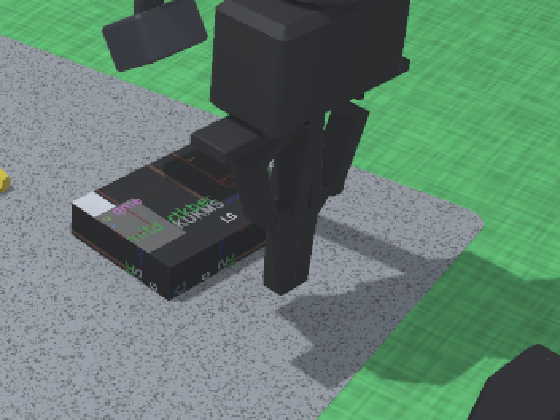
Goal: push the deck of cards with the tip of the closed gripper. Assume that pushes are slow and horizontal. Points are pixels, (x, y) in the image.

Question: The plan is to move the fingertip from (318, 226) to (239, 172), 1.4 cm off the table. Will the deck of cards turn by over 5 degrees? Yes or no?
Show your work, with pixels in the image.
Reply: In the image, it goes mostly left.
The center of mass is at (191, 212). Projected to the push's height, it's at (191, 204).
The push's line passes above the center of mass.
Pushing left, above the center of mass, turns it counterclockwise.
Answer: Yes
